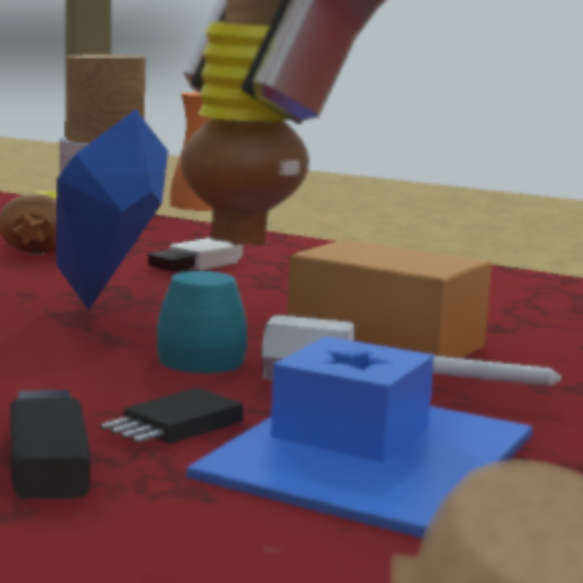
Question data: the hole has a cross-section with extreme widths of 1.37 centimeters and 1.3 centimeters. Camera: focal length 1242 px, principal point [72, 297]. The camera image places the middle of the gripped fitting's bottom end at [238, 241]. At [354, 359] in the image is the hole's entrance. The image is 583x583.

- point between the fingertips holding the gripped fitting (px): [244, 103]
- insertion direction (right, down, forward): [0.00, 0.97, 0.24]
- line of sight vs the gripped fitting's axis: 79.2°
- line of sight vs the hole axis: 73.6°
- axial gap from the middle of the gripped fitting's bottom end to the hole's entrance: 28.2 mm
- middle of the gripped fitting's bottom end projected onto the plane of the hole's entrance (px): [233, 375]
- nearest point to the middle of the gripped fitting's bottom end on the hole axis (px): [362, 230]
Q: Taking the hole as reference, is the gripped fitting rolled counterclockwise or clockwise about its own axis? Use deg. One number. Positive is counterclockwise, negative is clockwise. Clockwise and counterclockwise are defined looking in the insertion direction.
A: -13.8
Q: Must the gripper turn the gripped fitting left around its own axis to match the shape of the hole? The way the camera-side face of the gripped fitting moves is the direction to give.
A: no
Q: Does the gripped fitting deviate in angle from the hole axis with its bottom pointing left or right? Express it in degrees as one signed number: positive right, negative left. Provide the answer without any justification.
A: -3.1
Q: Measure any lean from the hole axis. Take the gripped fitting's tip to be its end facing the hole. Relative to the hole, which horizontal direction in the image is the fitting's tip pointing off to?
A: Left
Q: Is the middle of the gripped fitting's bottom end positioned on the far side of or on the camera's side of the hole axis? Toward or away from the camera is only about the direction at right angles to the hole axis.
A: camera's side
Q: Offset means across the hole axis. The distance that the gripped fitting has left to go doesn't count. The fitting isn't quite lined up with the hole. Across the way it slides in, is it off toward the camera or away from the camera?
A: toward
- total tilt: 3.2°
